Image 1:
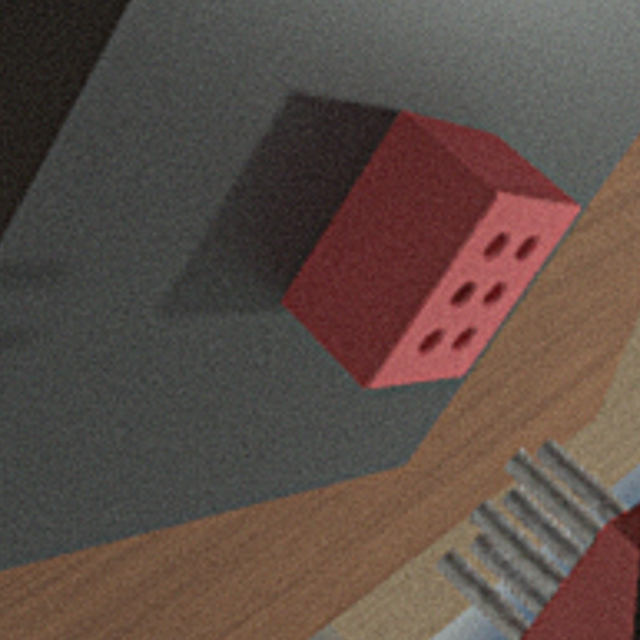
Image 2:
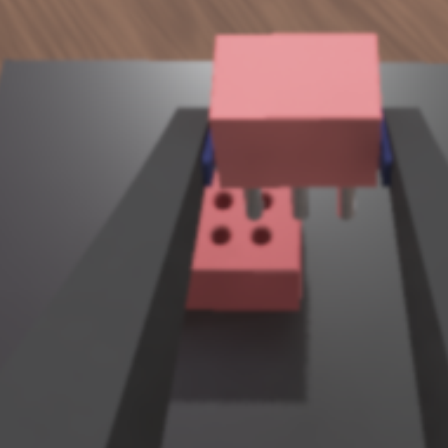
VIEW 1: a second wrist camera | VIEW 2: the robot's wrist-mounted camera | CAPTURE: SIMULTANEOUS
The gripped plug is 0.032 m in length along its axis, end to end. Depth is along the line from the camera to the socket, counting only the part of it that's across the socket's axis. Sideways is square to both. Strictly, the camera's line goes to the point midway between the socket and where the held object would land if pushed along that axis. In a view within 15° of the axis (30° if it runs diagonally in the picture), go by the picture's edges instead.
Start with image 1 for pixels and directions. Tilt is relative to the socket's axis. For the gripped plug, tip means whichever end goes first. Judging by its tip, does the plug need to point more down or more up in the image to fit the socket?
up

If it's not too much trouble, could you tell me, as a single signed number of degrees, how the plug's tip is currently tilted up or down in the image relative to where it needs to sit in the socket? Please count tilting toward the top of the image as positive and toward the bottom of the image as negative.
-2°

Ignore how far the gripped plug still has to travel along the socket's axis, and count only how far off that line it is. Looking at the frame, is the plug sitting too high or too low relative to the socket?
Too low

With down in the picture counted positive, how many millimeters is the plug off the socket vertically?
17.5 mm

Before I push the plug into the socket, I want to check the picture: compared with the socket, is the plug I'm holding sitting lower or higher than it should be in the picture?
lower

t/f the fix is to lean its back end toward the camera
true

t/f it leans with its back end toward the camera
false

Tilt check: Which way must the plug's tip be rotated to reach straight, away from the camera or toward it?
The tip must be rotated 2° away from the camera.
